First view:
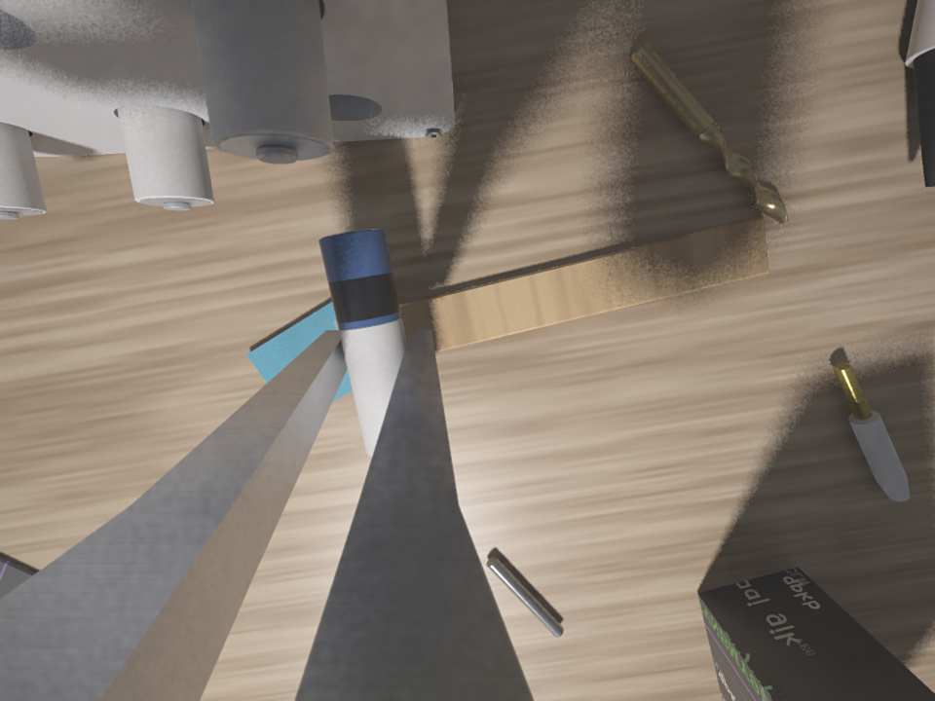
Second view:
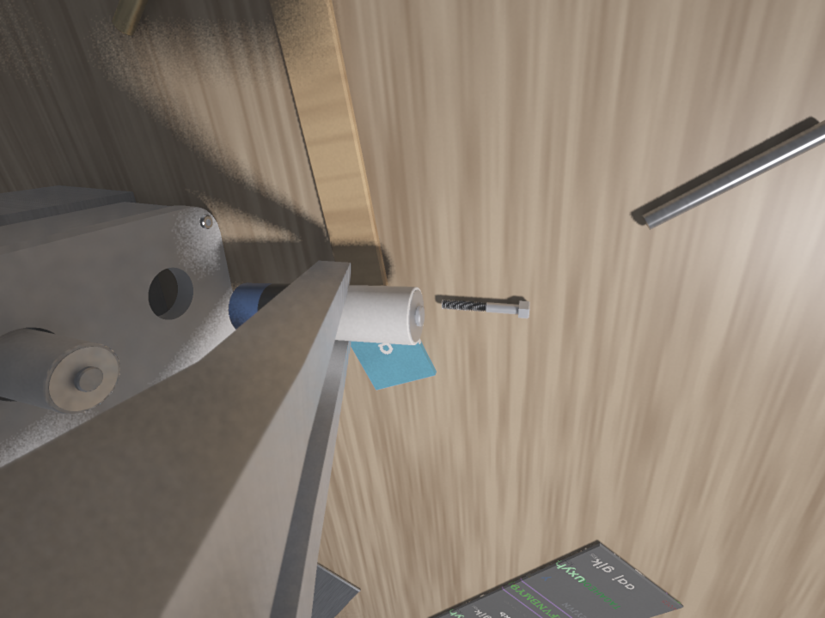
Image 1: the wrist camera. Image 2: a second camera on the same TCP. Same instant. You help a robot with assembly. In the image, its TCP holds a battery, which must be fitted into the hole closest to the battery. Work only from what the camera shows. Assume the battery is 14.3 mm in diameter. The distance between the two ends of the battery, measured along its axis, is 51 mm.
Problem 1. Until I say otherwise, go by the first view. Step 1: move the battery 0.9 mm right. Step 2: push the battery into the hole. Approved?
No. Tilt the battery's rear end 6.3 deg left, pivoting on its leading end. Then make that move, and guide it straight in.

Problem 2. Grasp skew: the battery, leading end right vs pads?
no

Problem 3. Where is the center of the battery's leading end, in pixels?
(351, 234)

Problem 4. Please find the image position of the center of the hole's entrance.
(343, 108)

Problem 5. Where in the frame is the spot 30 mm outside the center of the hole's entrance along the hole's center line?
(358, 257)

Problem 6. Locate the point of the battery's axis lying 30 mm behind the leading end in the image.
(379, 366)

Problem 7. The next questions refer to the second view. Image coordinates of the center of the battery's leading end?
(246, 308)

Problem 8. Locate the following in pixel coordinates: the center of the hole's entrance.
(172, 293)

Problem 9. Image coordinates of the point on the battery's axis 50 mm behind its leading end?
(417, 315)

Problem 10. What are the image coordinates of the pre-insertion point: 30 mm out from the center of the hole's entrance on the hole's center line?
(260, 308)

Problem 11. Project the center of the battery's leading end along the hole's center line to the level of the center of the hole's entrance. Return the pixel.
(173, 296)

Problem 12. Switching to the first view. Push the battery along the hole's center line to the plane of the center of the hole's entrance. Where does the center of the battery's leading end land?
(339, 109)

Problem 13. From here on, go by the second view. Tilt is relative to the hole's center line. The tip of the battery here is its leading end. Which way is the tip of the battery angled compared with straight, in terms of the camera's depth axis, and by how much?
Away from the camera, 3.4°

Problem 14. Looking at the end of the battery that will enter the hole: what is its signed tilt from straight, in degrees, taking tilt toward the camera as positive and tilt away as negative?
-3.4°

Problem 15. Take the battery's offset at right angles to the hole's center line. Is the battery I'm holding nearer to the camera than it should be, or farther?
It's farther than it should be.

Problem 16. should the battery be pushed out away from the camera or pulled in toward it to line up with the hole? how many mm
pulled in toward the camera, 0.7 mm
